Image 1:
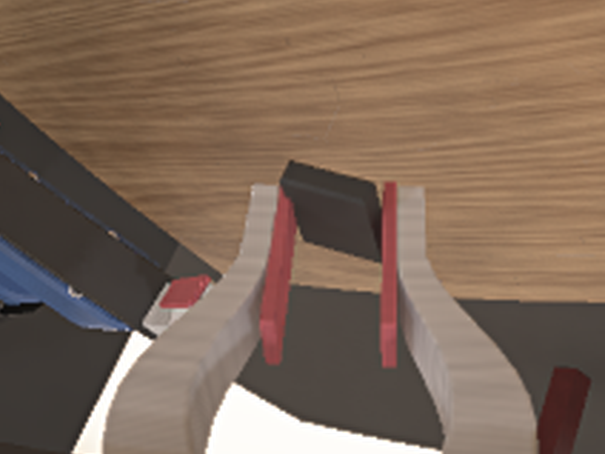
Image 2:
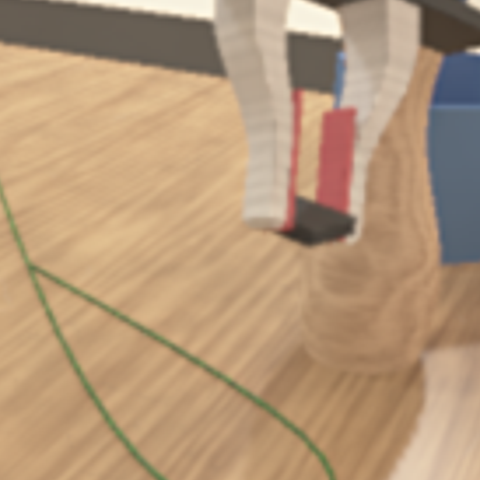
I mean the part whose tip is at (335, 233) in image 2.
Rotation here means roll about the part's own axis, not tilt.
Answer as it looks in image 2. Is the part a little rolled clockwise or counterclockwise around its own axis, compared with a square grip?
counterclockwise
